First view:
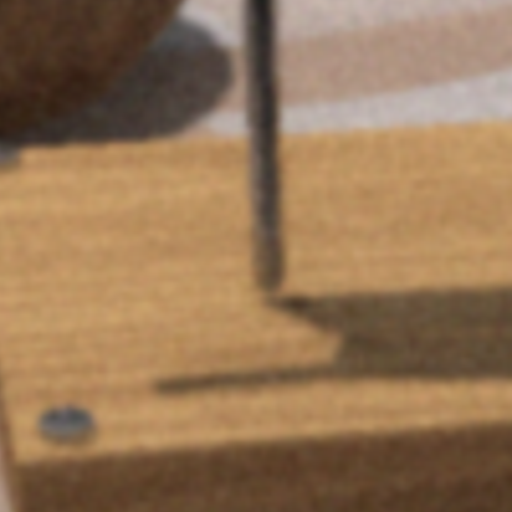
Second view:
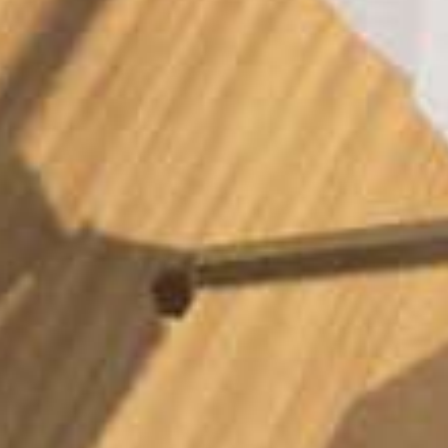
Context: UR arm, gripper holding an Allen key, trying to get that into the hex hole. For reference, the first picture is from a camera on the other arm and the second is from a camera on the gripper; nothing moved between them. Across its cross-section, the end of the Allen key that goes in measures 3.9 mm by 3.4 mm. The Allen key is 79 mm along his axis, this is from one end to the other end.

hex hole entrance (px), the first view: (296, 300)
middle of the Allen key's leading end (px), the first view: (270, 287)
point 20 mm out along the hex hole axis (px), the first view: (296, 126)
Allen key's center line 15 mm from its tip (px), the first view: (265, 152)
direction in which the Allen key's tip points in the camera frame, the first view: [0.02, 0.91, 0.41]
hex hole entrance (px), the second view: (172, 293)
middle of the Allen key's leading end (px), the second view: (206, 269)
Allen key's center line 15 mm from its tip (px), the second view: (358, 253)
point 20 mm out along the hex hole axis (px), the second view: (356, 246)
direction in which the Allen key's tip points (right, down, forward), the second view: [-0.83, 0.11, 0.55]
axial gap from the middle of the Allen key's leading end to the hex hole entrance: 1 mm
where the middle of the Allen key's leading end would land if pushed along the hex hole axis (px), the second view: (194, 273)
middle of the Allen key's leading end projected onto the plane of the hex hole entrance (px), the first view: (270, 299)

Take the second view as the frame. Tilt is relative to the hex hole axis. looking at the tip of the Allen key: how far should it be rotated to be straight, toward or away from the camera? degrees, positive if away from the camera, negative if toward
+5.0°

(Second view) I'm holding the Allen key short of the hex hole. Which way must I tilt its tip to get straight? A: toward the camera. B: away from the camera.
B

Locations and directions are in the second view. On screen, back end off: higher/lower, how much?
Lower, 6.4°

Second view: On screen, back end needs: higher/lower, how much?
Higher, 6.4°

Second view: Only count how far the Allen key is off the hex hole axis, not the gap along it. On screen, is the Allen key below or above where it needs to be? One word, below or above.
above

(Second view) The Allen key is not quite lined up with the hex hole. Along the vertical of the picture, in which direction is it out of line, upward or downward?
Upward

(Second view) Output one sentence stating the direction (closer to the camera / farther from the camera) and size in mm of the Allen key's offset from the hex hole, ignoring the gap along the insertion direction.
The Allen key is 3 mm farther from the camera.

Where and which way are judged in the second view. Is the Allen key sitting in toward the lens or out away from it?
out

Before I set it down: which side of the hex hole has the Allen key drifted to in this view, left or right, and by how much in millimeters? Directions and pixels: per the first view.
Left, 3 millimeters

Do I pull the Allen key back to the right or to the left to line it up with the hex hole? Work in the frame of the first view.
right
